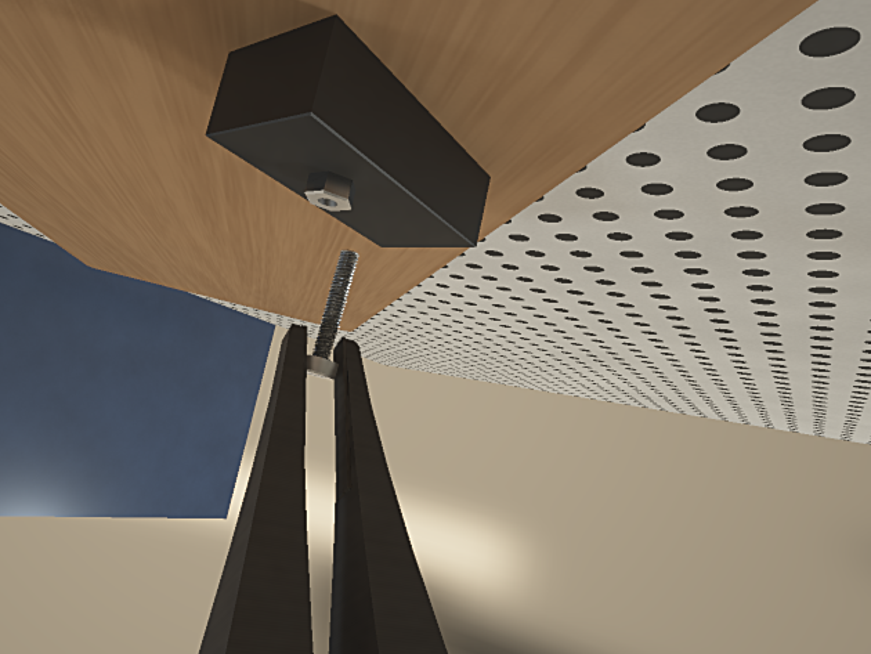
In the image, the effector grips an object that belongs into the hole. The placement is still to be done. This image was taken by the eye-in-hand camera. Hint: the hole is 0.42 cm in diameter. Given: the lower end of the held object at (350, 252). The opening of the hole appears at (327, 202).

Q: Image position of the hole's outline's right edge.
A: (337, 204)
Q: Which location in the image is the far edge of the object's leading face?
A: (349, 255)
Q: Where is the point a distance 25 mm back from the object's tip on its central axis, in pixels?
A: (316, 371)
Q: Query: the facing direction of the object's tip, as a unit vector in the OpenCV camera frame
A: [0.27, -0.95, 0.18]
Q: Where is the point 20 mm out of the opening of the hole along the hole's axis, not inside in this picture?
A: (304, 297)
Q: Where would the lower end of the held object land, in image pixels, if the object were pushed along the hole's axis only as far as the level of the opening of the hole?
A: (359, 213)
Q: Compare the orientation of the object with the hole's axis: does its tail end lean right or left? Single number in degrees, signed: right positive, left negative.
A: -2
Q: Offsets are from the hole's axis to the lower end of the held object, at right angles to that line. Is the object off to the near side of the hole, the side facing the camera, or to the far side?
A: far
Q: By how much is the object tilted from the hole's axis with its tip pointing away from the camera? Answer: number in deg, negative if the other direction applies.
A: 2
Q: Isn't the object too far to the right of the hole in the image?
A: Yes
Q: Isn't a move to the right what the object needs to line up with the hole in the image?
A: No
